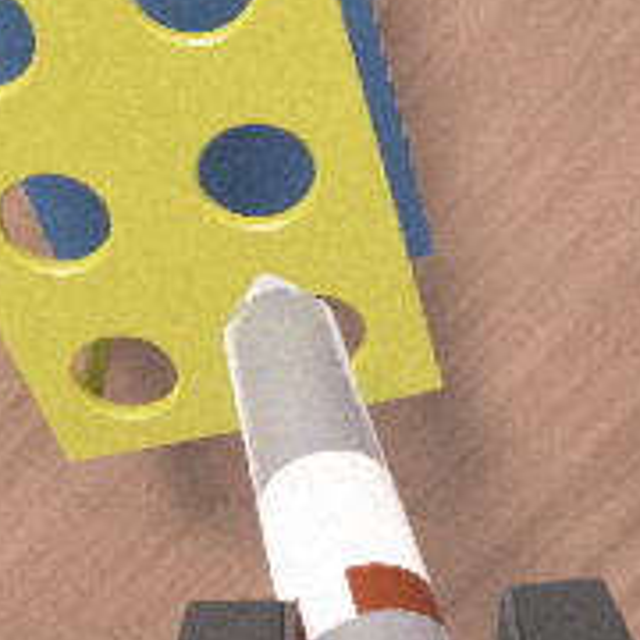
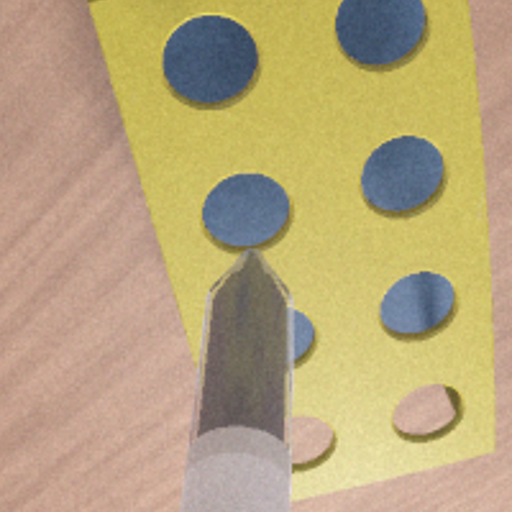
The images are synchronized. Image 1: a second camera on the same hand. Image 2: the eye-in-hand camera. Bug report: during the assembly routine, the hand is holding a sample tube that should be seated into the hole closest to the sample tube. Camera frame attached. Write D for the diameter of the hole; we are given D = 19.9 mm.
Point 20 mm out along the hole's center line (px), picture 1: (254, 248)
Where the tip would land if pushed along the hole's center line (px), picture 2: (239, 199)
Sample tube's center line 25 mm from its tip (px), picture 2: (247, 343)
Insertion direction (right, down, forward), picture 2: [-0.05, -0.53, 0.85]
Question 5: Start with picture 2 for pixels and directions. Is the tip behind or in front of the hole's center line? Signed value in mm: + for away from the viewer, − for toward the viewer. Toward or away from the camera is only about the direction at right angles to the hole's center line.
-4.0
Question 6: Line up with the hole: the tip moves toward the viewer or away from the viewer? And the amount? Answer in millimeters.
4.0 mm away
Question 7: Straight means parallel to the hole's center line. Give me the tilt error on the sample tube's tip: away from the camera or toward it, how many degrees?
Toward the camera, 4.5°
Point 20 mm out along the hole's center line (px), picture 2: (258, 260)
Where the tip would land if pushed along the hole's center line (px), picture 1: (268, 196)
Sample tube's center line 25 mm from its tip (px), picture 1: (292, 378)
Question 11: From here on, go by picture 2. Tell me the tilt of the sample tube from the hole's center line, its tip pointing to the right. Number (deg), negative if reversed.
10.0
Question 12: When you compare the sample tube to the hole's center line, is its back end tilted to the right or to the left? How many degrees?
10.0 deg left
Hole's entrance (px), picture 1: (256, 178)
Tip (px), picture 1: (267, 285)
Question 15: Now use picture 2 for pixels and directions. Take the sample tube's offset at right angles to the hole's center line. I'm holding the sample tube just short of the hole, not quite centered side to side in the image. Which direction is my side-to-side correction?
Rightward.
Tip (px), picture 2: (252, 256)
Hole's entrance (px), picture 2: (246, 214)
